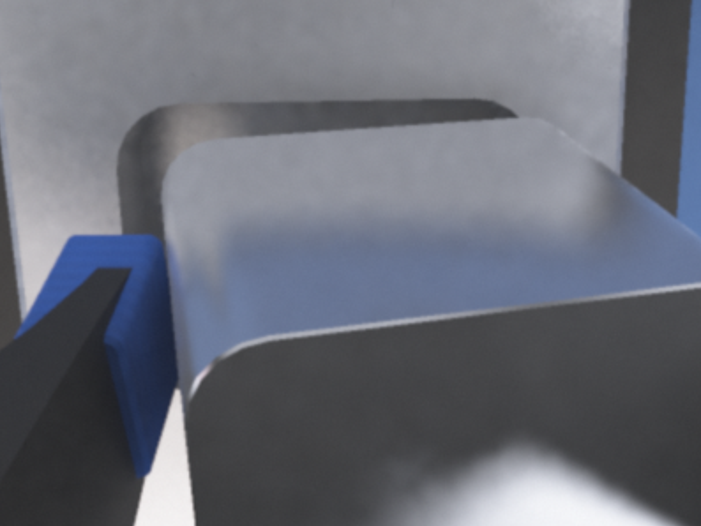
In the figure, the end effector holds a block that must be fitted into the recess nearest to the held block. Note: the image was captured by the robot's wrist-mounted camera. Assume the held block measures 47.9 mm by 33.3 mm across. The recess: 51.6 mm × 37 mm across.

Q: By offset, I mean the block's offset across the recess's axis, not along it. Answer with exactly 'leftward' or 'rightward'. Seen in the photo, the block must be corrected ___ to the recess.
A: leftward

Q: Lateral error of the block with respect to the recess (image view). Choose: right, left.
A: Right

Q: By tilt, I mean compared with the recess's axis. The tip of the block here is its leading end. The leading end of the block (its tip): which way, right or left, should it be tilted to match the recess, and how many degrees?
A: Right, 8°

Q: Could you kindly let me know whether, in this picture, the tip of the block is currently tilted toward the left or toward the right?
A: The tip is tilted toward the left.

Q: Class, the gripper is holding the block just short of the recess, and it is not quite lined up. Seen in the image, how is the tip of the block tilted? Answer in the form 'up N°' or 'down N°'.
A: up 11°

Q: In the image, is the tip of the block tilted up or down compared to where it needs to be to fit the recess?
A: up

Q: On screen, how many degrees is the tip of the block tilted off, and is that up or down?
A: 11°, up
